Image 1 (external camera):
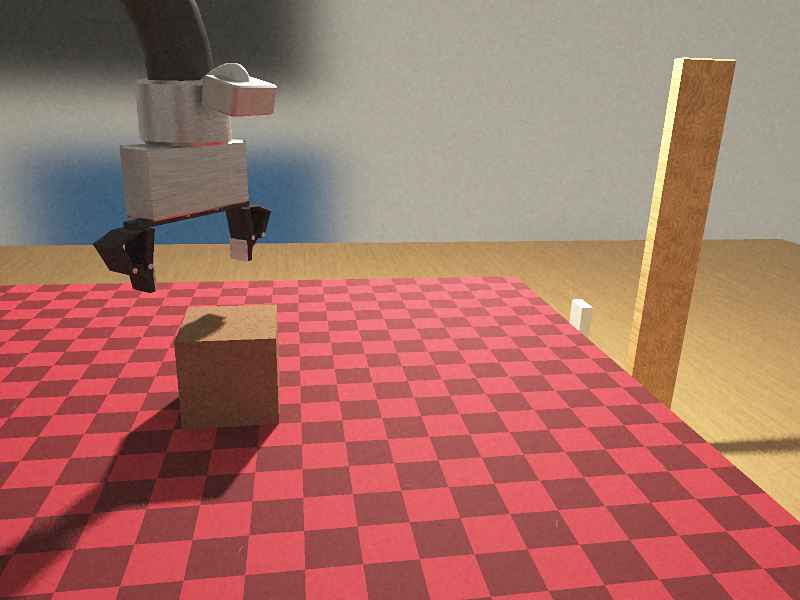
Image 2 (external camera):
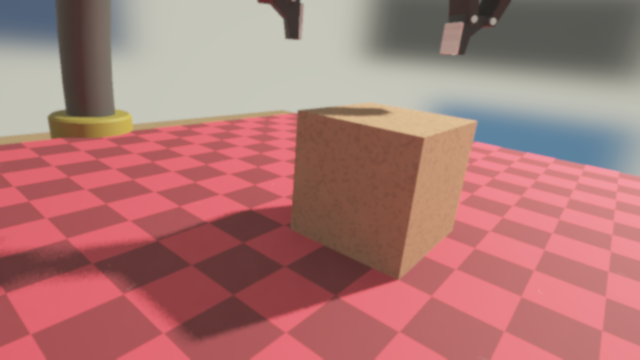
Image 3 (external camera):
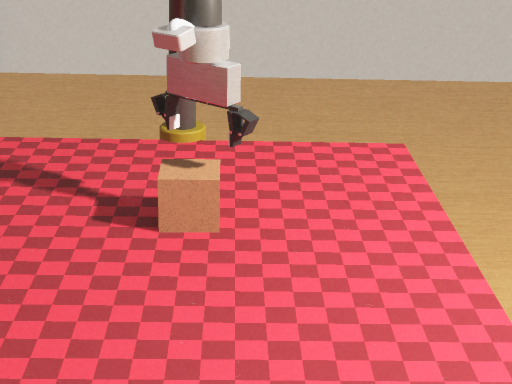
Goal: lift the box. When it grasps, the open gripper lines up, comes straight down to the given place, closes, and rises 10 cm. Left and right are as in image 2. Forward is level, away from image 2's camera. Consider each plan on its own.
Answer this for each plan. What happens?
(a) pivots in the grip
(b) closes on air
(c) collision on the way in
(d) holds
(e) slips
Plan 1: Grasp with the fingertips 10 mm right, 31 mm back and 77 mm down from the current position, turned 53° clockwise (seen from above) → d
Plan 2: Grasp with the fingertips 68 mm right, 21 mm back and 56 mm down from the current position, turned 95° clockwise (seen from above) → e
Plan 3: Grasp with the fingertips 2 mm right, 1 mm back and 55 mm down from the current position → e
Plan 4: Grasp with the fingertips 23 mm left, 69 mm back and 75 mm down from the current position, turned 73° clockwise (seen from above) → e
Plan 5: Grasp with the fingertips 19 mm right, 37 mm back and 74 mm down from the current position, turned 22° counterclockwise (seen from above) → d
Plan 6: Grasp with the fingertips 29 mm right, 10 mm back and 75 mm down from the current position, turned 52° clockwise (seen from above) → d
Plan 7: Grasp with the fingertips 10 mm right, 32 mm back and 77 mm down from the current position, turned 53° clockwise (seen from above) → d
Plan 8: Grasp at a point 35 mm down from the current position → b
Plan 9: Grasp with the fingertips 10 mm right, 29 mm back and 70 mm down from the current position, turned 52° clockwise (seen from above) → d
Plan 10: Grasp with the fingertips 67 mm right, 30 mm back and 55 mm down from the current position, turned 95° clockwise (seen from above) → e
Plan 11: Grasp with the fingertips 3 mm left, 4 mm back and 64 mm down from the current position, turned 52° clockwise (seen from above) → c
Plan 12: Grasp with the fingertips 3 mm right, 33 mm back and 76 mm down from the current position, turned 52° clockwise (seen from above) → d
